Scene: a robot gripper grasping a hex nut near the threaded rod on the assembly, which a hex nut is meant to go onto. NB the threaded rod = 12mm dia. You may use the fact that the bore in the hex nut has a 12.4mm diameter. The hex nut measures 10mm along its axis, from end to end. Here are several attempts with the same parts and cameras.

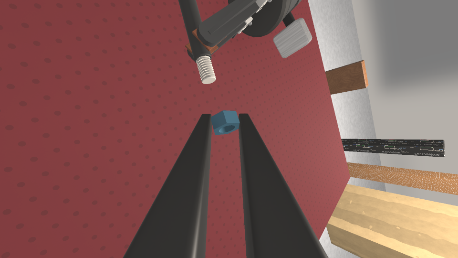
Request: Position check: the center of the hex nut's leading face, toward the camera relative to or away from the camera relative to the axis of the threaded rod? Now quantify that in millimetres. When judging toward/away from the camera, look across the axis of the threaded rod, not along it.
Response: Toward, 2.2 mm
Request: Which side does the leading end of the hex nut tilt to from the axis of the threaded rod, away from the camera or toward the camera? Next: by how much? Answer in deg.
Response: Away, 15°
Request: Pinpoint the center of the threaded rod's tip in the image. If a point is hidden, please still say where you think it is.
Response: [209, 80]
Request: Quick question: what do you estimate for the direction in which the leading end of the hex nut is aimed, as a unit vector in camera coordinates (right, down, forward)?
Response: [-0.27, -0.90, 0.35]
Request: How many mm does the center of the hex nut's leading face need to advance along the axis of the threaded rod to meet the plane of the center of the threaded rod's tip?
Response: 31.4 mm

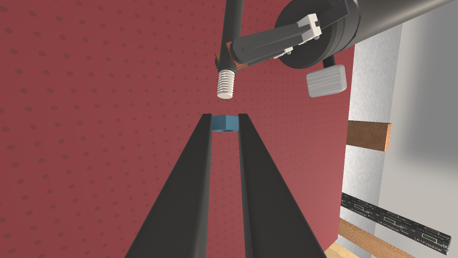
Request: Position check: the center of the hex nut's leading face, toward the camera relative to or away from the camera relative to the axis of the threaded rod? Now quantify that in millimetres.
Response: Away, 4.9 mm
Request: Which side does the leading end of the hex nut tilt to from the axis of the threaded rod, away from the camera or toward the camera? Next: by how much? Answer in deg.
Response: Toward, 2°
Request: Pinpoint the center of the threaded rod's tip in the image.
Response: [224, 96]
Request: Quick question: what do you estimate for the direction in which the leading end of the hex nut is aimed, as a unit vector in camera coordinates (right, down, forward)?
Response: [-0.01, -0.99, 0.12]
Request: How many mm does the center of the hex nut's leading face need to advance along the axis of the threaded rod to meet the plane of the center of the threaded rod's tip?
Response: 14.8 mm

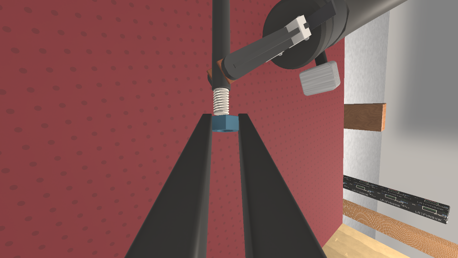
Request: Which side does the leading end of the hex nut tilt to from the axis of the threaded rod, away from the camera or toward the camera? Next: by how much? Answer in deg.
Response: 0°
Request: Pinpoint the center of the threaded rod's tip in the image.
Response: [221, 114]
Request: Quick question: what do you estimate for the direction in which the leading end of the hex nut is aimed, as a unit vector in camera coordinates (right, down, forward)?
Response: [-0.01, -0.99, 0.12]
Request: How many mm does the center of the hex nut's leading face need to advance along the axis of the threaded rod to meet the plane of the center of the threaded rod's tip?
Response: 2.1 mm

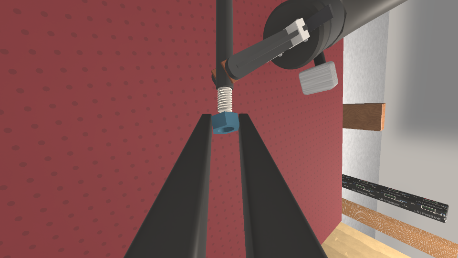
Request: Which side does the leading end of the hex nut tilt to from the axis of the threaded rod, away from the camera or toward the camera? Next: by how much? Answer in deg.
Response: Away, 10°
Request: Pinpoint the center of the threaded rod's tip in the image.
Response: [224, 111]
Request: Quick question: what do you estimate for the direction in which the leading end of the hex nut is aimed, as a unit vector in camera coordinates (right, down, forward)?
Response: [-0.16, -0.94, 0.29]
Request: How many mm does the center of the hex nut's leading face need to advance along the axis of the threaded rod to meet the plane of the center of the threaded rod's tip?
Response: 5.4 mm
